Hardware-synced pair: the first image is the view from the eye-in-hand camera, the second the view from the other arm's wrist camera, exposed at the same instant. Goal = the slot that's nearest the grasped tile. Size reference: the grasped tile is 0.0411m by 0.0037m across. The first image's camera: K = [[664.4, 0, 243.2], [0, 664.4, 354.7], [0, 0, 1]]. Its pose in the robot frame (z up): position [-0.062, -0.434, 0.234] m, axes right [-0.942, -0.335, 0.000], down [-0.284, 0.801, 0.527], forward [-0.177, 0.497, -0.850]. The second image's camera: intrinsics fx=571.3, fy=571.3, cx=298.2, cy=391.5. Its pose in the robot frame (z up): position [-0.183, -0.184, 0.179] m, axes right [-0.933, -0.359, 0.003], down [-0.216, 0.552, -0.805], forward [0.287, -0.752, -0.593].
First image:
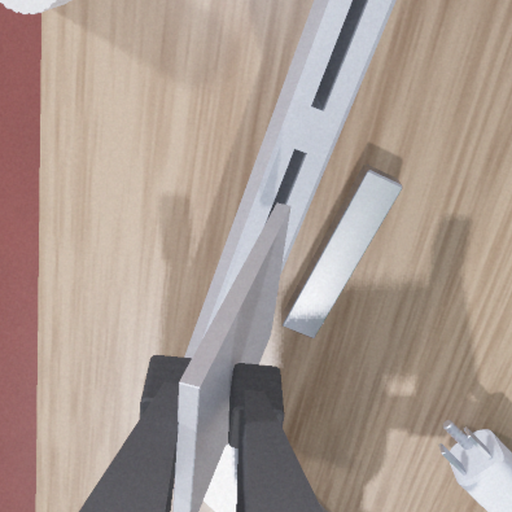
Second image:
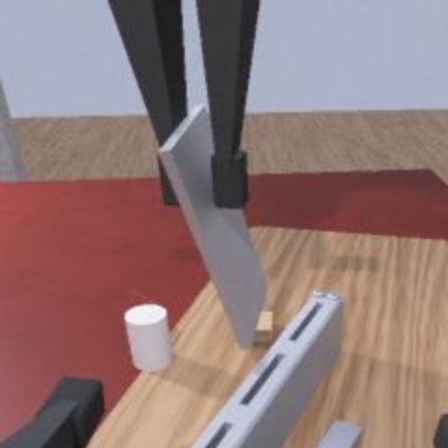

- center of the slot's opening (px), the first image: [275, 214]
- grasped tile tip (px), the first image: [273, 273]
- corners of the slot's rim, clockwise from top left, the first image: [294, 148], [307, 153], [258, 274], [246, 270]
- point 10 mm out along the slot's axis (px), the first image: [276, 226]
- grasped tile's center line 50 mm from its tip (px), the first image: [221, 386]
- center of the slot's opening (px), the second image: [263, 377]
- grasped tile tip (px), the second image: [256, 317]
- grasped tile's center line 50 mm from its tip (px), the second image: [210, 198]
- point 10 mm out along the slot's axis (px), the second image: [262, 358]
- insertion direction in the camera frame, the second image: [0.00, 0.81, 0.59]
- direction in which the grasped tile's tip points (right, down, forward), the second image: [0.26, 0.72, 0.64]
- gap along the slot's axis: 32.4 mm
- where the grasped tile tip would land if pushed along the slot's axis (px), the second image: [259, 384]
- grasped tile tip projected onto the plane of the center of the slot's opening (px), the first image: [270, 229]
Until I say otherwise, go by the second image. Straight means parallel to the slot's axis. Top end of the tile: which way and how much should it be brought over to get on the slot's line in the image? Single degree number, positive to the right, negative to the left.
15.6°
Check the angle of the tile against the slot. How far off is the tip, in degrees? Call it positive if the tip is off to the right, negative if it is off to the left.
+15.6°
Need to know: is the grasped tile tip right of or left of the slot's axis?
left
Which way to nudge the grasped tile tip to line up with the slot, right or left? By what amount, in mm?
right, 2.1 mm
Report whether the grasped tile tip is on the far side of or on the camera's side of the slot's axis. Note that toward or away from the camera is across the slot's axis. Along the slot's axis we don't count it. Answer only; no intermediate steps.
camera's side
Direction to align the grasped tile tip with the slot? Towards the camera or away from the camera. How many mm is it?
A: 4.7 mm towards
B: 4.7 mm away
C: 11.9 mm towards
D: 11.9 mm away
B
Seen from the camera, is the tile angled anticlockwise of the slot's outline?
Yes
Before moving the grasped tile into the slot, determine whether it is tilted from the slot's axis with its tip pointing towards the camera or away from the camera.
away
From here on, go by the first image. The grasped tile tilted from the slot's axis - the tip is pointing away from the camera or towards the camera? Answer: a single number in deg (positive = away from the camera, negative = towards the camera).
-3.5
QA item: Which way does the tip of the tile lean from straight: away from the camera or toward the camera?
The tip leans 3.5° toward the camera.
